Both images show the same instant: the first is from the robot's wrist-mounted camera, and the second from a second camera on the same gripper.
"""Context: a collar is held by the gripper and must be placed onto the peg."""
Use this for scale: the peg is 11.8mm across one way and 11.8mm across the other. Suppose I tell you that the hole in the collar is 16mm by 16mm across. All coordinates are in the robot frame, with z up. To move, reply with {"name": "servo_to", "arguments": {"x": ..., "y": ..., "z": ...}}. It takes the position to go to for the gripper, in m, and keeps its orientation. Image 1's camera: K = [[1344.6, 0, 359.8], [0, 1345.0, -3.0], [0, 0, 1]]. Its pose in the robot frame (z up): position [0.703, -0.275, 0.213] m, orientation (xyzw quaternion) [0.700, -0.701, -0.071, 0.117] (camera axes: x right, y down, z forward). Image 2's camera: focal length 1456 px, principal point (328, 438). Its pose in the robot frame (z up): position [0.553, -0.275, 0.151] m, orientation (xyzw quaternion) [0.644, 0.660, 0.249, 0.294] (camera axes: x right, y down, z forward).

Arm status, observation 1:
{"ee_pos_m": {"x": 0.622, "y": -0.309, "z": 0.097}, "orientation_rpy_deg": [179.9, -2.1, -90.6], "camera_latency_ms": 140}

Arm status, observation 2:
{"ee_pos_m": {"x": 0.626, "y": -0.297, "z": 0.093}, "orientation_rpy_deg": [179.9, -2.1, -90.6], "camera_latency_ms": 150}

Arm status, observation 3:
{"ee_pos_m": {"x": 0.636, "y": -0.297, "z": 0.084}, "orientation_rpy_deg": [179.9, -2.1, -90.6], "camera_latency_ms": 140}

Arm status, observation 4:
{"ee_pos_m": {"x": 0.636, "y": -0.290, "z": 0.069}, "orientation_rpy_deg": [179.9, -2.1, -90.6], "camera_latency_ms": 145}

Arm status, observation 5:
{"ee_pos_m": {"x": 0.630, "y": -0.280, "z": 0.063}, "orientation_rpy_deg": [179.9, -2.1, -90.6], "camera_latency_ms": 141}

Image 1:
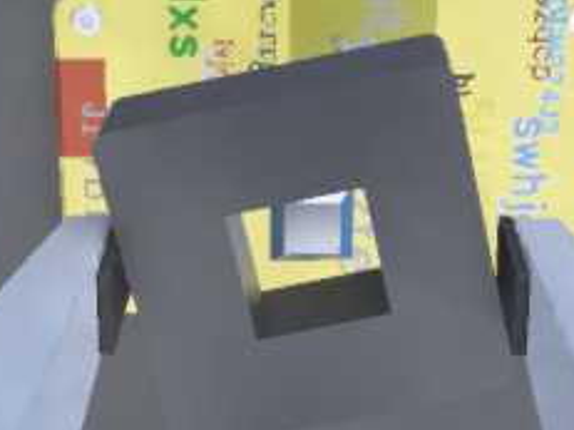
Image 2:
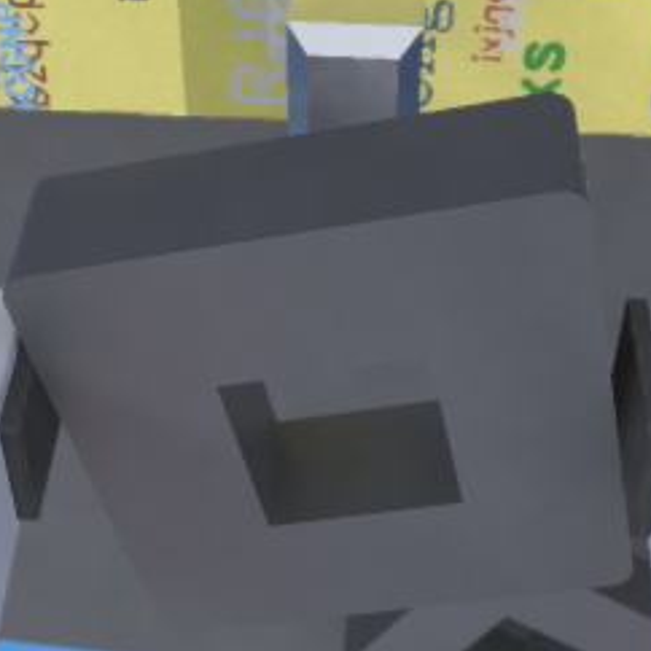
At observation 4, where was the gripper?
{"x": 0.636, "y": -0.290, "z": 0.069}

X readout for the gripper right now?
0.630

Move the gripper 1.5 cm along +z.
{"name": "servo_to", "arguments": {"x": 0.630, "y": -0.280, "z": 0.078}}
